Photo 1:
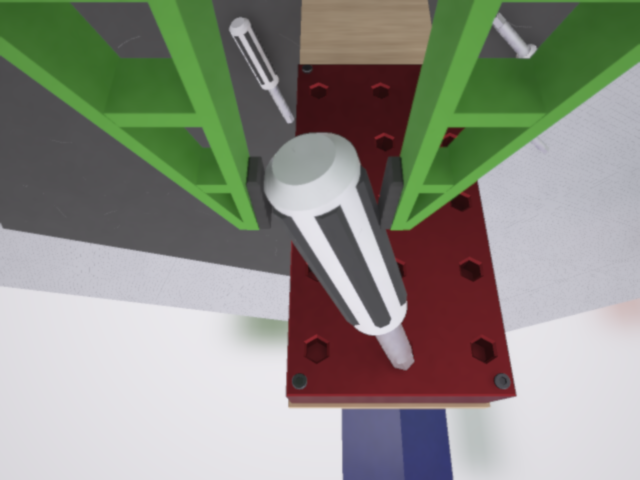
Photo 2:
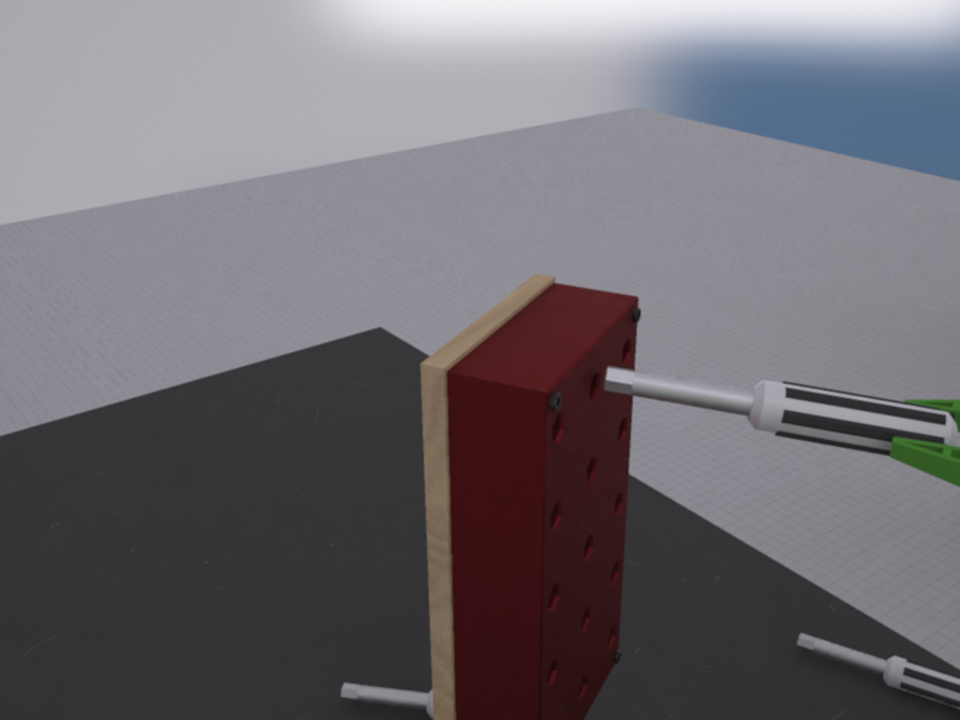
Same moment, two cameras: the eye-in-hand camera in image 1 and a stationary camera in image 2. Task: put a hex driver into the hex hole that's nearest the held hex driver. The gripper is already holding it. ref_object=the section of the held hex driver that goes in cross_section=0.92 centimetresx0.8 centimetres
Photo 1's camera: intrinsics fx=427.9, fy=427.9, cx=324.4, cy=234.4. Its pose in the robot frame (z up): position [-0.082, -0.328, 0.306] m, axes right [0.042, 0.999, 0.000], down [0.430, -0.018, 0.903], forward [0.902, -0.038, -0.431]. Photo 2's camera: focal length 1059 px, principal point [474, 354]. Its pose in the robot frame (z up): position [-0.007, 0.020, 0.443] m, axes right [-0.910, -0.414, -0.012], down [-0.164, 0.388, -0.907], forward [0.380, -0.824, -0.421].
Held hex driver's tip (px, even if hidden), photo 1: [402, 359]
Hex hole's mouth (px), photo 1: [400, 349]
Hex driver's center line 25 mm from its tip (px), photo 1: [392, 338]
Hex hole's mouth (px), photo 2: [594, 386]
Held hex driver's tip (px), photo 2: [604, 377]
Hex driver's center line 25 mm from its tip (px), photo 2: [675, 390]
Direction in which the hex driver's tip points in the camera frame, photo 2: [-0.98, -0.17, 0.11]
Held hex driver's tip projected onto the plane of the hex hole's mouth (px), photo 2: [595, 375]
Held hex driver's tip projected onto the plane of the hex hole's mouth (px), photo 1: [401, 360]
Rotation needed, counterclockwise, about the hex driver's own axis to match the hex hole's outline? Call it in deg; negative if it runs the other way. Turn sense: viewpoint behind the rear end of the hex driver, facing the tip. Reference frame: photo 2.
-12
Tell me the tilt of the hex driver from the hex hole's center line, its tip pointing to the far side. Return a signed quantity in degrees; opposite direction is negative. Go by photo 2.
-18
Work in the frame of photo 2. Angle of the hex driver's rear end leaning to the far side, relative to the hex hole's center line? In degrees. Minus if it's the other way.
18
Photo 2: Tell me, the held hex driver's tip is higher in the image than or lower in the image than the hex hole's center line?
Higher
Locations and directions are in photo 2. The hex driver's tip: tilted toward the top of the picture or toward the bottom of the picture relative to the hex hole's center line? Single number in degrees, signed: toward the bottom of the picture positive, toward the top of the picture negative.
2
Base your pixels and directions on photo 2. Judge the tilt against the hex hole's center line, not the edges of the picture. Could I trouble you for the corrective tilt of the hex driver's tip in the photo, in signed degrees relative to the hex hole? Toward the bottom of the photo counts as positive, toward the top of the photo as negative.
-2°
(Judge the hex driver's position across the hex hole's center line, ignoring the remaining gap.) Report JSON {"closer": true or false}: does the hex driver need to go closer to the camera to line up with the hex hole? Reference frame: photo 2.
{"closer": false}
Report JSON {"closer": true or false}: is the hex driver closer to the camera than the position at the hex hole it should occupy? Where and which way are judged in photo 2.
{"closer": true}
